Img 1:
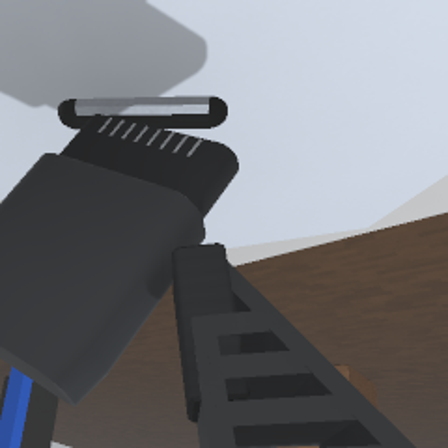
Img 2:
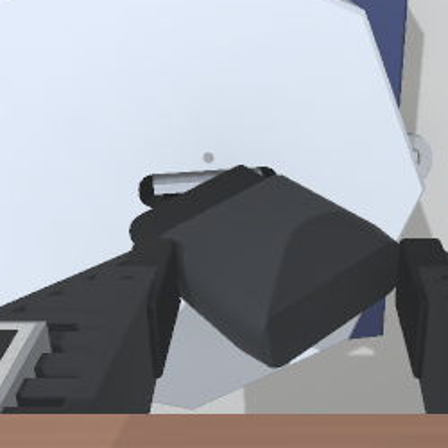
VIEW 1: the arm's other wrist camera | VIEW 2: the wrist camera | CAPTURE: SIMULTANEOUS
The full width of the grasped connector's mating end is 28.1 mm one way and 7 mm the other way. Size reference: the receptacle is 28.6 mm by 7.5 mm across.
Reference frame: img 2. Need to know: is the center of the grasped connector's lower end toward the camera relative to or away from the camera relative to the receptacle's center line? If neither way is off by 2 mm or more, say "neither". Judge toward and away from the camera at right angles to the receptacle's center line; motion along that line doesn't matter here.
neither
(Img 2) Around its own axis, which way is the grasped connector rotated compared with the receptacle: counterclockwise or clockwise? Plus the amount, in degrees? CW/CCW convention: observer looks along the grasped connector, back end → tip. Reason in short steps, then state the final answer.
Across its tip, its midline runs from x=130, y=236 to x=249, y=174
Matched to the receptacle, that would run from x=127, y=224 to x=250, y=186
So it's rolled about 11° counterclockwise
So: counterclockwise, 11°
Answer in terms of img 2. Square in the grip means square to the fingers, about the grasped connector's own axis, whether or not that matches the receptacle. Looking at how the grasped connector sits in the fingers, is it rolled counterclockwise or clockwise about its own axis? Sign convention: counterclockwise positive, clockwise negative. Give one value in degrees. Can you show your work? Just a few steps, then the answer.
Across its tip, its midline runs from x=130, y=236 to x=249, y=174
Square in the fingers, that would run from x=127, y=225 to x=250, y=185
So it's rolled about 10° counterclockwise
So: 10
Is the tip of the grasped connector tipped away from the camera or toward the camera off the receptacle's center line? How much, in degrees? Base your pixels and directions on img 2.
toward, 5°
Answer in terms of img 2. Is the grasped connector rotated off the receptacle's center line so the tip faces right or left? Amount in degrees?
left, 27°
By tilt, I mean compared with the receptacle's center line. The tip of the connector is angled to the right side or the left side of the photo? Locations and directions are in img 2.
It is angled to the left side.
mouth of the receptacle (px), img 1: x=139, y=113
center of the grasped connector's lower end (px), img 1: x=159, y=142
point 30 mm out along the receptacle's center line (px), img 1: x=117, y=270
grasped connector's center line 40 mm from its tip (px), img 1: x=6, y=334
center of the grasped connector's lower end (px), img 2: x=192, y=204
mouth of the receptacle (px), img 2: x=209, y=187
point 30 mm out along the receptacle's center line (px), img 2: x=225, y=257
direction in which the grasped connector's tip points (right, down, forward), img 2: [-0.61, -0.38, 0.69]
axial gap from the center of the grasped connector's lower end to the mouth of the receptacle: 6.6 mm
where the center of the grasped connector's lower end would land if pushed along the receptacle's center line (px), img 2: x=190, y=190
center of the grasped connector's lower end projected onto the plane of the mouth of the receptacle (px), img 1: x=163, y=111
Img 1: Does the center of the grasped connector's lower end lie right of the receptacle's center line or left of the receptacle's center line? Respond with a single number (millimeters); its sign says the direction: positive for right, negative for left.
3.9
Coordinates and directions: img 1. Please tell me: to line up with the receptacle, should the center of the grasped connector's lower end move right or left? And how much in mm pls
left, 3.9 mm
